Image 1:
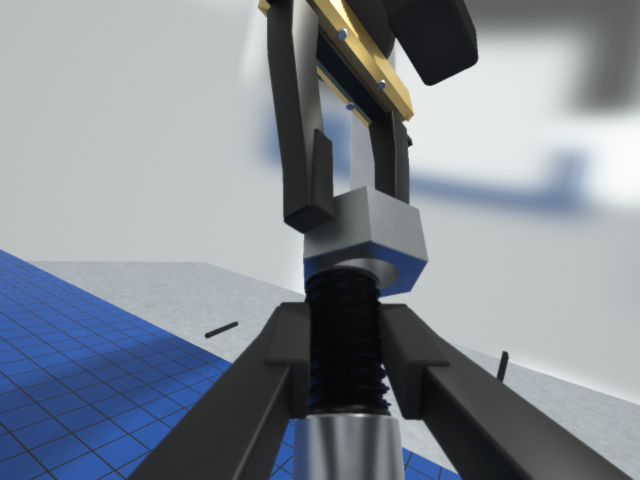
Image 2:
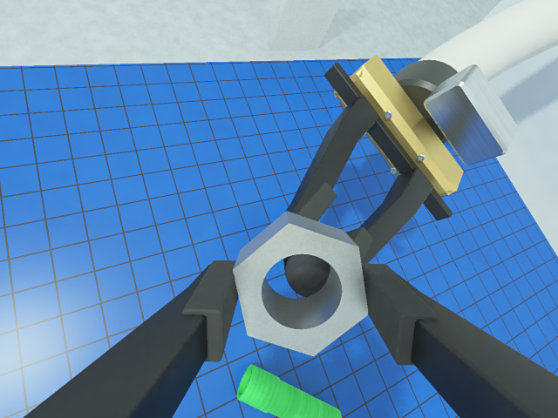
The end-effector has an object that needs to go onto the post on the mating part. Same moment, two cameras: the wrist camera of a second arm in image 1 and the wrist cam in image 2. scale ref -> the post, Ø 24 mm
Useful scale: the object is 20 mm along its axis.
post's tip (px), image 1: (341, 281)
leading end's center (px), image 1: (361, 277)
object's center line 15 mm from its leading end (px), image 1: (359, 239)
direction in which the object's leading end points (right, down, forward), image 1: [-0.01, 0.84, -0.54]
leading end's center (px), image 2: (297, 267)
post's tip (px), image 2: (315, 271)
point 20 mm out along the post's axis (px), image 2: (323, 295)
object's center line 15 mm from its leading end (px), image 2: (300, 285)
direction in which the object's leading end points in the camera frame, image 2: [-0.01, -0.18, 0.98]
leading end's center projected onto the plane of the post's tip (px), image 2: (296, 264)
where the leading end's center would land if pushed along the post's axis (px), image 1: (362, 286)
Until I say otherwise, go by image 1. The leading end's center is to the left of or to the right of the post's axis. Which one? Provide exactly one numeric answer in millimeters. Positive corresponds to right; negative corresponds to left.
6
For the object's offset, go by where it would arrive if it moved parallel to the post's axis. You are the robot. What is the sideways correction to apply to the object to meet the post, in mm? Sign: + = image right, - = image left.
-6 mm
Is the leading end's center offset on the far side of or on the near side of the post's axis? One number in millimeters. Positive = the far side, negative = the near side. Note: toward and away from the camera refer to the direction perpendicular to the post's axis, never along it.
4
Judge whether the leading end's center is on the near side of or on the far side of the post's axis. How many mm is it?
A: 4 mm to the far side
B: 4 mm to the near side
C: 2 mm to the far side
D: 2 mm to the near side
A
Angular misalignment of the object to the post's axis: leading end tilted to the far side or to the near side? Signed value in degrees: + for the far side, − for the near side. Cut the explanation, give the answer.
-1
